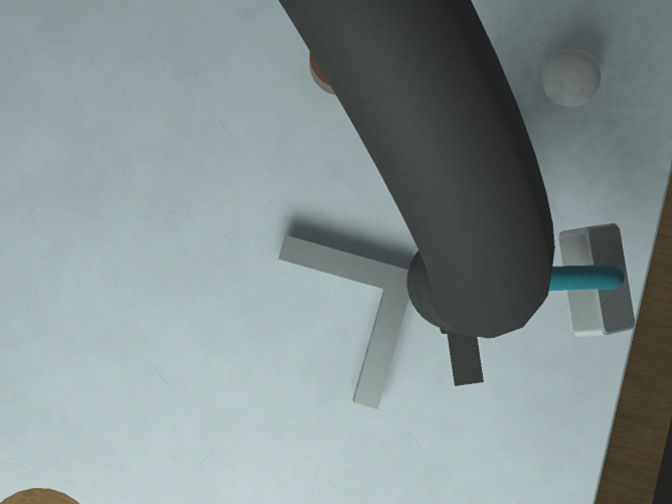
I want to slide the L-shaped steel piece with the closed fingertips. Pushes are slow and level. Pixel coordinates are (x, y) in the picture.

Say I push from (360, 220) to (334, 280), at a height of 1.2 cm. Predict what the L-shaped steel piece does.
It slides, and turns counterclockwise by about 20° (seen from above).
